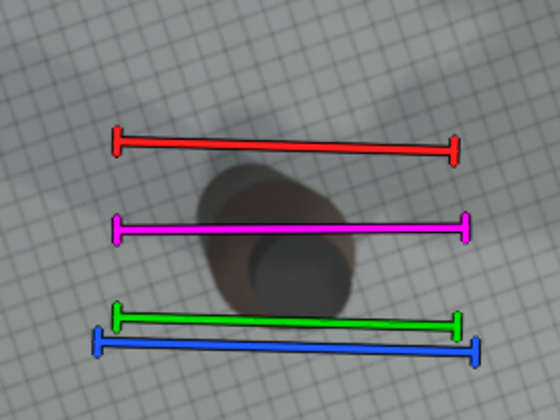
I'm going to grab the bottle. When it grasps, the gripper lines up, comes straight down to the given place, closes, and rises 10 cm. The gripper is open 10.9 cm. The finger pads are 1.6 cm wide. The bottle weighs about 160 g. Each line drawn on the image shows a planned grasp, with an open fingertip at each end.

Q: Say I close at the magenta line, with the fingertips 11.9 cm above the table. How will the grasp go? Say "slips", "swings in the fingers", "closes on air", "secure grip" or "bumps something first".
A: secure grip
